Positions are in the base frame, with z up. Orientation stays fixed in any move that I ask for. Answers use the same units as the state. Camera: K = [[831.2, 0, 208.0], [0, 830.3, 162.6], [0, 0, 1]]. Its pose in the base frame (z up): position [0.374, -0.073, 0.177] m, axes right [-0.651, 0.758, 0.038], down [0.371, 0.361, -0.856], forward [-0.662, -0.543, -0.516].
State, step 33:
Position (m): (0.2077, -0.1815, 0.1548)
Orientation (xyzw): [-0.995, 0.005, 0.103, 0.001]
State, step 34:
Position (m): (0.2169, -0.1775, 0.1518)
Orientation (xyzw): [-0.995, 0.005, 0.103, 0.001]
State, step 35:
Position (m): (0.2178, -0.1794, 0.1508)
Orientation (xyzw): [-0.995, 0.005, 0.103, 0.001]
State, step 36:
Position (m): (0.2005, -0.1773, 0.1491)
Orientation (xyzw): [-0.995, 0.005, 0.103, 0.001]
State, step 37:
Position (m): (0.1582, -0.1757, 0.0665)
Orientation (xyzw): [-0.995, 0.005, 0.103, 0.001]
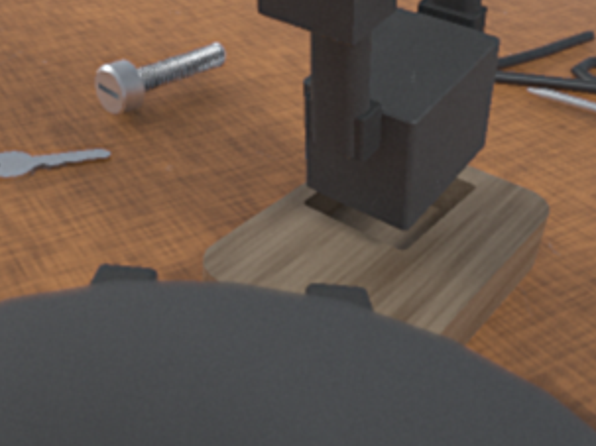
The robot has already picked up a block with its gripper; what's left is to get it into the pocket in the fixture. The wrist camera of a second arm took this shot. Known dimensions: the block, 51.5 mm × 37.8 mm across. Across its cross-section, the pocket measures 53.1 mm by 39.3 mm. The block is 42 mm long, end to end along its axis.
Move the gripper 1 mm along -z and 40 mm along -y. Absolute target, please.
(0.1582, -0.2157, 0.0655)
